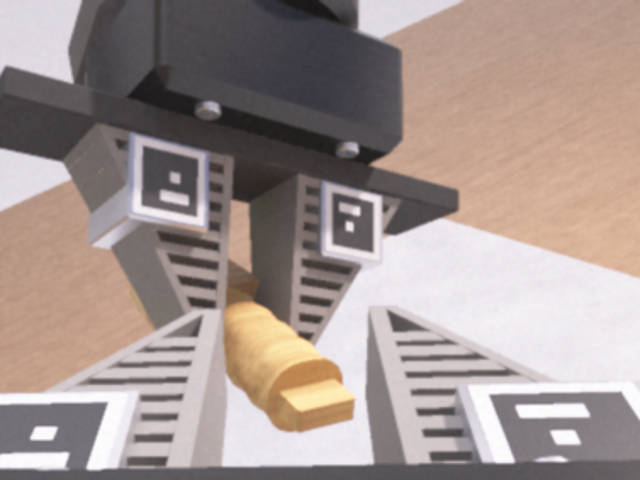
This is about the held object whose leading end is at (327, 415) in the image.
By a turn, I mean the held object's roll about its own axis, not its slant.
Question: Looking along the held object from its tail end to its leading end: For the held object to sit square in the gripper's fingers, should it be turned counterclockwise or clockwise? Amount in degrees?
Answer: 17° counterclockwise

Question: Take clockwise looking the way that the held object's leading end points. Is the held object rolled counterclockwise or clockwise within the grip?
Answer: Clockwise

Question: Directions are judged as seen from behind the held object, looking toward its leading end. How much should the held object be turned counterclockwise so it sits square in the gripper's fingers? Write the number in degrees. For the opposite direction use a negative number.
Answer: 17

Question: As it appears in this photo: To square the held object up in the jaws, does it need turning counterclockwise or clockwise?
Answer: Clockwise
